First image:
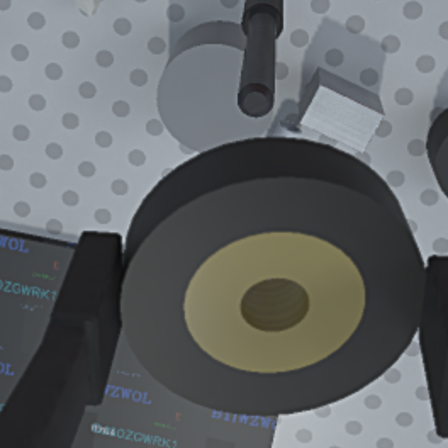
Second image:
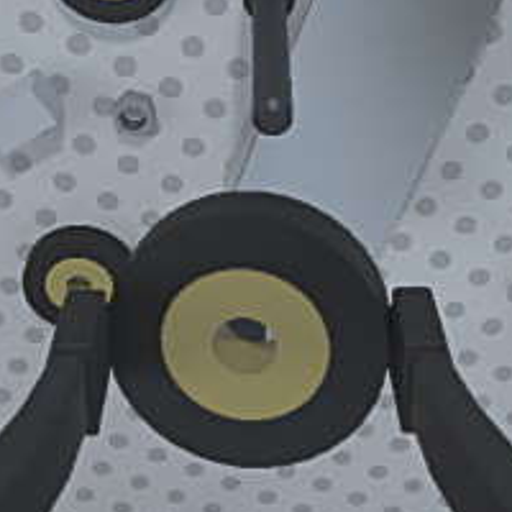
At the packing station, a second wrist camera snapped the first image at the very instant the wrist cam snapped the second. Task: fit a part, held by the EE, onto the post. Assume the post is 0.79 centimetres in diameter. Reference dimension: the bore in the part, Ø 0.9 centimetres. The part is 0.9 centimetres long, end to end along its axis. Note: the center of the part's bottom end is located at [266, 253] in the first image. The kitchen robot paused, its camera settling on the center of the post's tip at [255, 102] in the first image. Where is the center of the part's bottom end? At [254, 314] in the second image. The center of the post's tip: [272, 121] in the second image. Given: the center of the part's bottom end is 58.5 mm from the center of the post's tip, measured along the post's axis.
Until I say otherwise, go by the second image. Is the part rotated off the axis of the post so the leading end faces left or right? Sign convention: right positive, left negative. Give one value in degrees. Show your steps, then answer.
Leading end at [254, 314]
10 mm back along its center line: [244, 348]
If it were straight, that would be at [254, 358]
The difference has a component of 10.3 px left
At about 7.25 px/mm, that's 10.3 / 7.25 = 1.4 mm
Its back end leans asin(1.4 / 10) = 8° that way, so its leading end points right
Answer: +8
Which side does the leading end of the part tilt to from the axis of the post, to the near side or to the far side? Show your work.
Leading end at [254, 314]
10 mm back along its center line: [244, 348]
If it were straight, that would be at [254, 358]
The difference has a component of 9.2 px to the near side
At about 5.72 px/mm, that's 9.2 / 5.72 = 1.6 mm
Its back end leans asin(1.6 / 10) = 9° that way, so its leading end points to the far side
Answer: far side
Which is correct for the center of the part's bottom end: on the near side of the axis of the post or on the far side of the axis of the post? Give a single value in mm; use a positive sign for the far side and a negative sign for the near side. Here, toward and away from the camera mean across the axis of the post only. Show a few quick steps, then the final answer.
The second image: leading end at [254, 314], post at [272, 121]
The first image: leading end at [266, 253], post at [255, 102]
Let g be the gap along the axis, d the offset away from the second image's camera, and s the offset to the right in the second image
s ≈ -3.4 mm
In the second image it looks 28.0 mm out along the axis: 0.47 g + 0.89 d + 0.01 s = 28.0
In the first image it looks 20.6 mm out along the axis: 0.37 g - 0.93 d + 0.06 s = 20.6
Solving: g = 58.2 mm, d = 0.8 mm
Answer: +0.8
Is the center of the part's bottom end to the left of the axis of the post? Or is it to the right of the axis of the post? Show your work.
Leading end at [254, 314], post at [272, 121]
Gap along the axis ≈ 58.5 mm
Pushed straight on, it lands at [254, 126]
Its miss has a component of 18.3 px left
Scale that way ≈ 5.35 px/mm
Offset = 18.3 / 5.35 = 3.4 mm
Answer: left
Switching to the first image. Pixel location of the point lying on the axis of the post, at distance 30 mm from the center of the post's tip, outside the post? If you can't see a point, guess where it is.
[249, 167]
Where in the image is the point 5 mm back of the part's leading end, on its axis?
[270, 279]
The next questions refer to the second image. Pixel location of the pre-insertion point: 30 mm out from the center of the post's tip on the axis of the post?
[275, 205]
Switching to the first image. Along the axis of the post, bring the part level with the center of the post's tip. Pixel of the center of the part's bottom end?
[271, 99]
